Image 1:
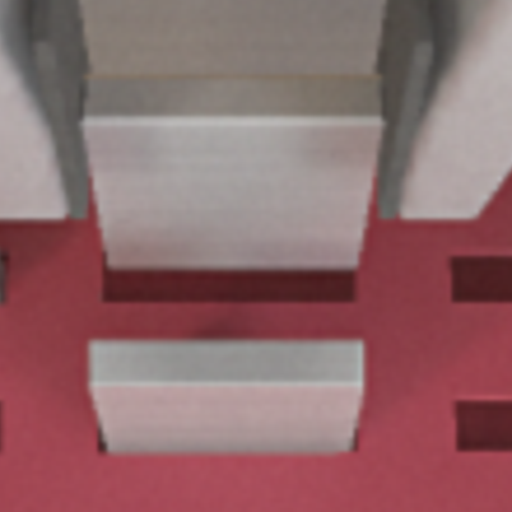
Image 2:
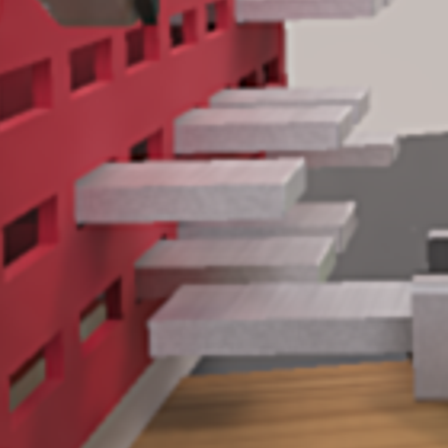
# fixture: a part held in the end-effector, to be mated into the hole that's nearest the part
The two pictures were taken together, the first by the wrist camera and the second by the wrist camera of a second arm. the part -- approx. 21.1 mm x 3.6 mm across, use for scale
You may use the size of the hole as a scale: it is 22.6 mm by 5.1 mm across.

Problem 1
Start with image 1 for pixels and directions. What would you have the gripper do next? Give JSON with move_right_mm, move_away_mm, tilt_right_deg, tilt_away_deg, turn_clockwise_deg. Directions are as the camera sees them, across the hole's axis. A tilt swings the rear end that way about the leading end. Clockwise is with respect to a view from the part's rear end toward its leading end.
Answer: {"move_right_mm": -0.4, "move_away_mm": -0.4, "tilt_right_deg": 0, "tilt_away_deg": 0, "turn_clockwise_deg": 0}

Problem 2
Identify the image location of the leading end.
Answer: x=232, y=248

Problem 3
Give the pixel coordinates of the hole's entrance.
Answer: x=228, y=275

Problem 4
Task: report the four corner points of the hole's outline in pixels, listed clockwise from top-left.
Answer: x=102, y=248, x=355, y=248, x=356, y=303, x=100, y=303

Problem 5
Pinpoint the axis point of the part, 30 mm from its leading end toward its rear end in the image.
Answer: x=232, y=124

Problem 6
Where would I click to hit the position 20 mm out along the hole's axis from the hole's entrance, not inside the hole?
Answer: x=227, y=204

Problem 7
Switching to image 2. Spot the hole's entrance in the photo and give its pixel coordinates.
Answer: x=102, y=316

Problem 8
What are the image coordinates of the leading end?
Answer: x=165, y=319

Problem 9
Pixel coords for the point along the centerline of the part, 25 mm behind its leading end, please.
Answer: x=399, y=315

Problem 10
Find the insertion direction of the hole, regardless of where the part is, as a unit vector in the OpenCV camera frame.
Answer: [-1.00, 0.03, 0.08]

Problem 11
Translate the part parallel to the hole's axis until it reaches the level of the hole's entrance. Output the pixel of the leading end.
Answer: x=101, y=320

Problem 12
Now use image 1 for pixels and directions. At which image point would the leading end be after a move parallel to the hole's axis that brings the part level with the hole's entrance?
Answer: x=233, y=271
